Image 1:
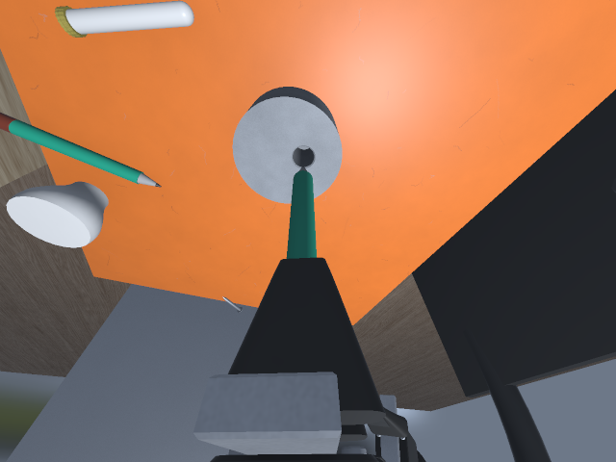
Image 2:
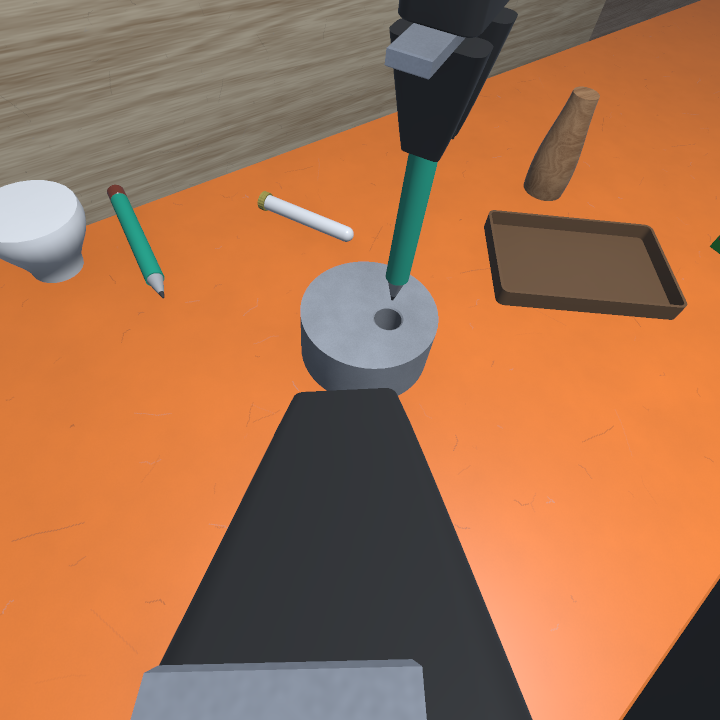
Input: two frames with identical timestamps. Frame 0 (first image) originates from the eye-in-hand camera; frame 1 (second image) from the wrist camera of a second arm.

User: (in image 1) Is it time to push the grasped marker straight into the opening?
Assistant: Yes. It's lined up and straight, so guide it straight in.
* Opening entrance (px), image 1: (303, 157)
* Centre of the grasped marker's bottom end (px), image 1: (303, 166)
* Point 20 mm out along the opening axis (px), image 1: (303, 167)
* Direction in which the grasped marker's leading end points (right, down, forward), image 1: [-0.01, -0.66, 0.75]
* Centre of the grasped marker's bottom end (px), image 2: (392, 299)
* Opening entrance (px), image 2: (388, 318)
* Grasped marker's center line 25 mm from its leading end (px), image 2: (398, 272)
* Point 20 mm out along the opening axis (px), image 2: (392, 298)
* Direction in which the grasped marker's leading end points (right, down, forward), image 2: [-0.09, 0.57, 0.82]
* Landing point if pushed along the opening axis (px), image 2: (388, 318)
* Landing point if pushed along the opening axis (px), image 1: (303, 157)
